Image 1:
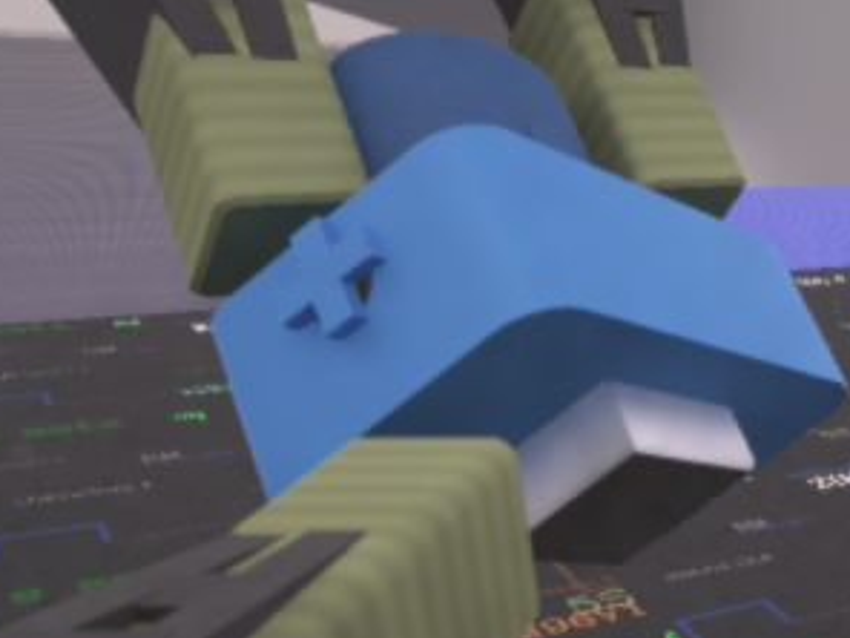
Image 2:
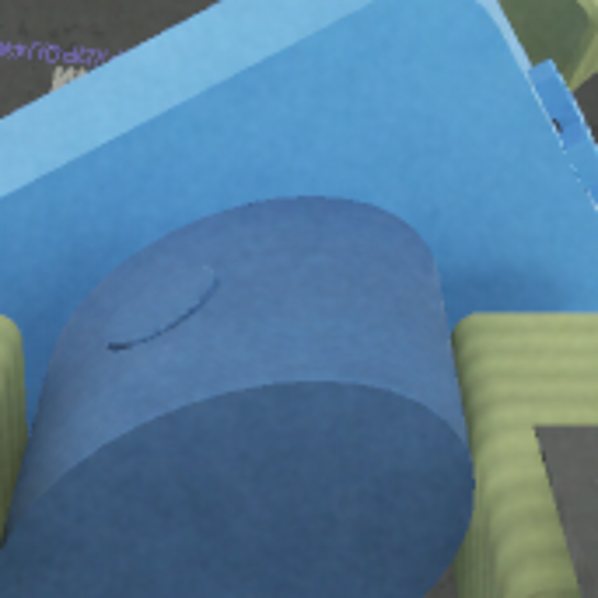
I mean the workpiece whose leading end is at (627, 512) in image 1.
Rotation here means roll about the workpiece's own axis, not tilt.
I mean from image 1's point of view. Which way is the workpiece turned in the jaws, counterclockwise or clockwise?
Clockwise
